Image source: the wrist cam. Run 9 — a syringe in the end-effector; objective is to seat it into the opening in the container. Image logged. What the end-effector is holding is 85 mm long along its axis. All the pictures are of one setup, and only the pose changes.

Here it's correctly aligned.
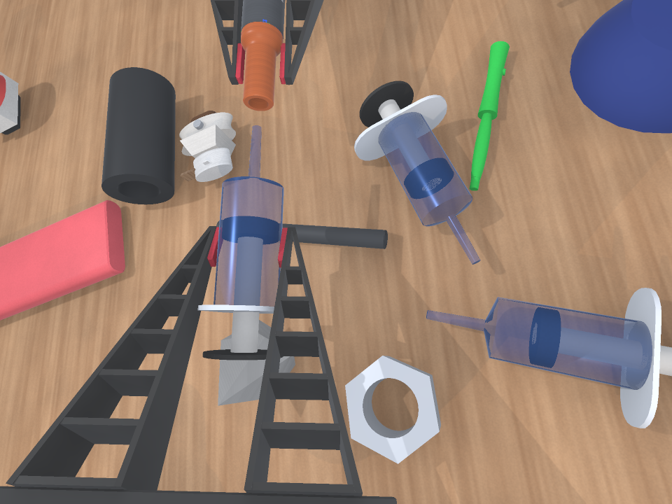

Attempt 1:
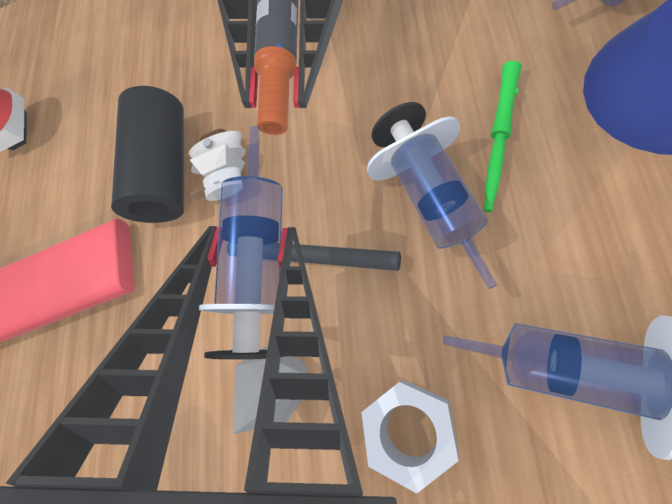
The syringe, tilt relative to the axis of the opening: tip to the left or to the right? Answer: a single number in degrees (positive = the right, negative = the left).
-1

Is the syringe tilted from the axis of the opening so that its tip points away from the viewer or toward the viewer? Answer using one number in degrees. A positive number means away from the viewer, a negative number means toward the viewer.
1

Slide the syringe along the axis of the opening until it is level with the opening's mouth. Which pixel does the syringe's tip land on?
(255, 127)

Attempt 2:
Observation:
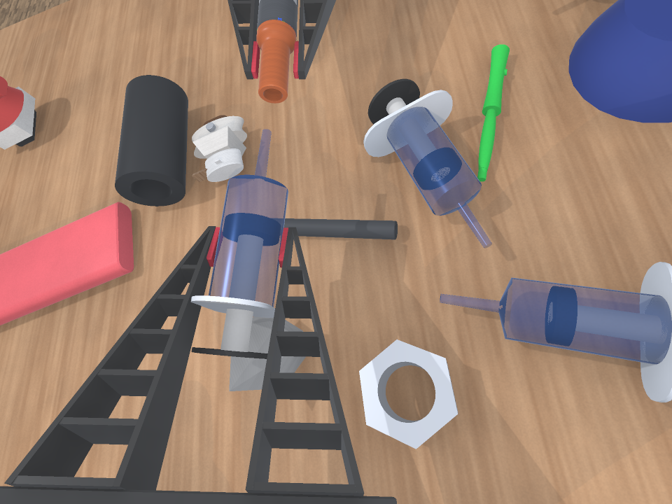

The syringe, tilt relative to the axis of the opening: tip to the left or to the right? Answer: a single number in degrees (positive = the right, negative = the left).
4

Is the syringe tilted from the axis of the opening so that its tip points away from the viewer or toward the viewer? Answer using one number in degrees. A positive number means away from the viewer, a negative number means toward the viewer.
-1

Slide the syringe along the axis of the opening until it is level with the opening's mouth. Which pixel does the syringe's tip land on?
(269, 94)
